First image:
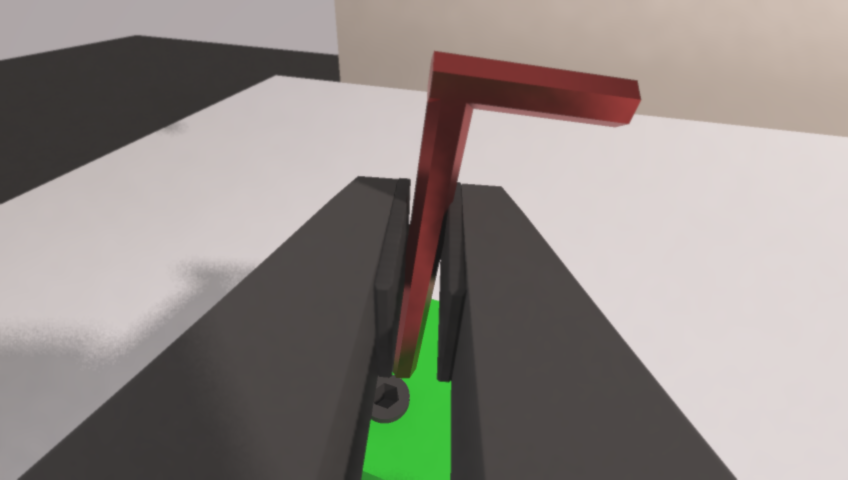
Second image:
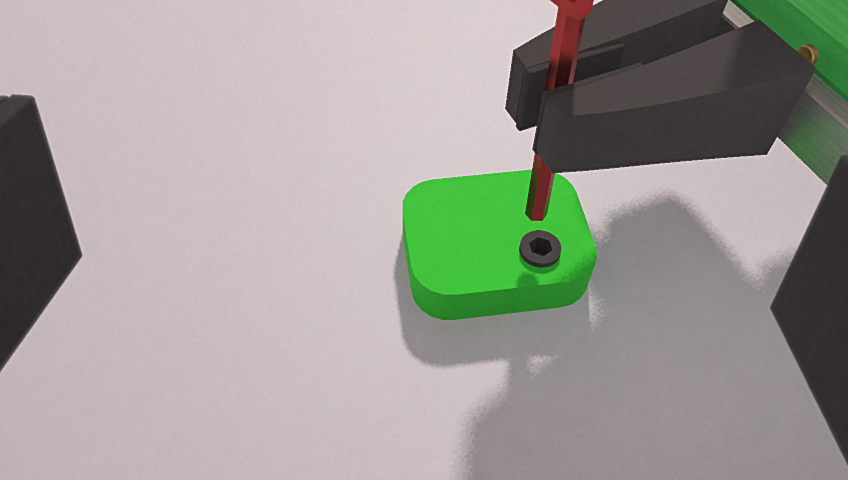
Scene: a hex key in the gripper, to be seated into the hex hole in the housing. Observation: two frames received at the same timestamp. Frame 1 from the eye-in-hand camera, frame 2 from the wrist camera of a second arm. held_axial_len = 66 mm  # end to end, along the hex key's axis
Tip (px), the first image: (402, 368)
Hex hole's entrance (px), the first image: (385, 395)
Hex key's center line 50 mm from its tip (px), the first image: (437, 175)
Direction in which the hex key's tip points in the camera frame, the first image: [-0.13, 0.77, 0.63]
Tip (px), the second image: (535, 215)
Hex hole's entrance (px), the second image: (540, 246)
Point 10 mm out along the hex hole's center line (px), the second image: (546, 224)
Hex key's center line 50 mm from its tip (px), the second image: (564, 55)
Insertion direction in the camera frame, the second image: [-0.01, 0.60, 0.80]
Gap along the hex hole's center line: 10.1 mm
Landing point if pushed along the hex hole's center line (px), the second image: (530, 237)
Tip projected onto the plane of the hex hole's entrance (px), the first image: (402, 392)

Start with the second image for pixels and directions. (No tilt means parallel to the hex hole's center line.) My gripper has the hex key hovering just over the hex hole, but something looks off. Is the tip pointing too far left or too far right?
Too far right.

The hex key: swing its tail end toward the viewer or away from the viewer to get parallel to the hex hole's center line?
Toward

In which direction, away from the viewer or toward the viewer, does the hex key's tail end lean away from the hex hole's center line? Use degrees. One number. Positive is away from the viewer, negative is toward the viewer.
5

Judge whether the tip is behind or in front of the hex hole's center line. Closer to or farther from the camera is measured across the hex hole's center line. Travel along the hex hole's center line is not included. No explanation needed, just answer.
Behind

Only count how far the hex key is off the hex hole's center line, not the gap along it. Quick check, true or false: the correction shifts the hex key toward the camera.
True

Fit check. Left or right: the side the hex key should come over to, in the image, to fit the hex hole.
Right

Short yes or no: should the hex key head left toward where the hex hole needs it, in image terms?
No

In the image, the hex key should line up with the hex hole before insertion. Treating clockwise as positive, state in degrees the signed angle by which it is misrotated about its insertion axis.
-20°

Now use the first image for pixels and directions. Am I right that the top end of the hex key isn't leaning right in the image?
No

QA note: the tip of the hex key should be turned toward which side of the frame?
Right
